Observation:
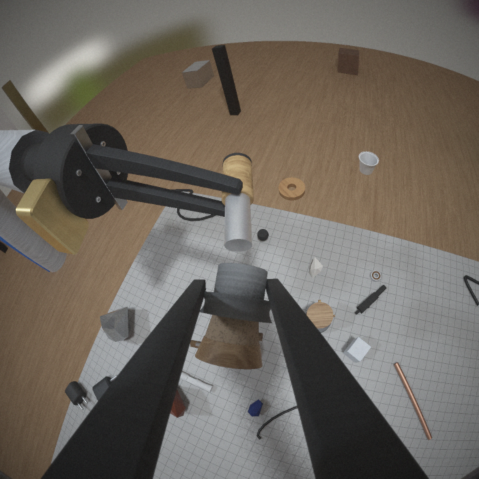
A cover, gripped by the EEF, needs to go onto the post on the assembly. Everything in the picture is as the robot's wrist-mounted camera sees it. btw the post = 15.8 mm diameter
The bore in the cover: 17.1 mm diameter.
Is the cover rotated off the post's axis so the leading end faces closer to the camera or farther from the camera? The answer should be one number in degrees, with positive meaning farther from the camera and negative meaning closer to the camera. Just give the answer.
-12
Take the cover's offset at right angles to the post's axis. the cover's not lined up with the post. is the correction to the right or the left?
to the left
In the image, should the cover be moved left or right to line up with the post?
Left
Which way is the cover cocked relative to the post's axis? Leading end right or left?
Right
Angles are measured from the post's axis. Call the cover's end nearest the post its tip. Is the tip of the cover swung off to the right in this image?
Yes.
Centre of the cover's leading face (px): x=243, y=268
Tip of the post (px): x=238, y=245
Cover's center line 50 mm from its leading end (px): x=228, y=360
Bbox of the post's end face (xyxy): [224, 238, 252, 251]
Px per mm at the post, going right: 1.8
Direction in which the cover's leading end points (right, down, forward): [0.15, -0.95, 0.28]
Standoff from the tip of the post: 14.2 mm
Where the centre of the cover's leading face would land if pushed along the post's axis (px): x=242, y=245
